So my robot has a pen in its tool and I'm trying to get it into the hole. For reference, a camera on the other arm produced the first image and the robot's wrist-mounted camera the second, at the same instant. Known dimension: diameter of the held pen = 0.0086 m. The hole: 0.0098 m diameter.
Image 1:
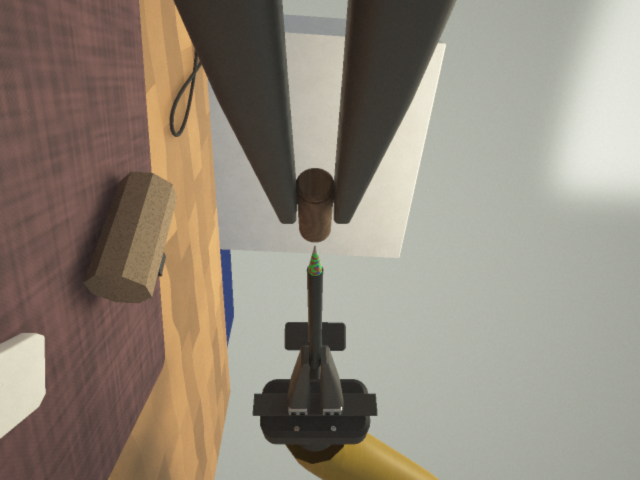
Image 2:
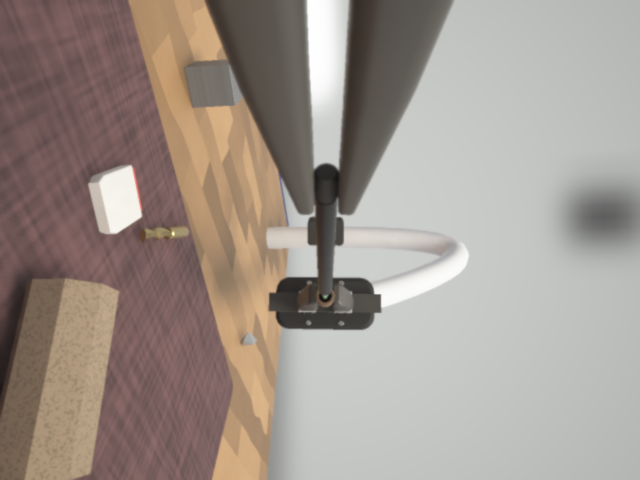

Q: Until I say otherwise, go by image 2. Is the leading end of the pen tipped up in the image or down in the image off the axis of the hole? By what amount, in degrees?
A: 12 degrees down

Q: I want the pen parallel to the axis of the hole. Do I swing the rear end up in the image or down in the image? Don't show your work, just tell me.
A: Down

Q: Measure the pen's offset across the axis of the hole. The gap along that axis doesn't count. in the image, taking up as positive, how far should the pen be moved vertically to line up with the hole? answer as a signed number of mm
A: +3.4 mm
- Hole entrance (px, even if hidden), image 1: (315, 228)
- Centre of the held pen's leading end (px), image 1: (315, 246)
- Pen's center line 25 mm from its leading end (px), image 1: (315, 274)
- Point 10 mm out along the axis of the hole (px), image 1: (315, 238)
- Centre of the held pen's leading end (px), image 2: (324, 298)
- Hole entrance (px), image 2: (325, 295)
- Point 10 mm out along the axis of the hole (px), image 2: (325, 294)
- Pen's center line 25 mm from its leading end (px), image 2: (325, 286)
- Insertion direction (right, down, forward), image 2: [0.02, 0.20, 0.98]
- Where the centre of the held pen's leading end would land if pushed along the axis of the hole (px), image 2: (324, 300)
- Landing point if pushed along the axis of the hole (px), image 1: (315, 221)
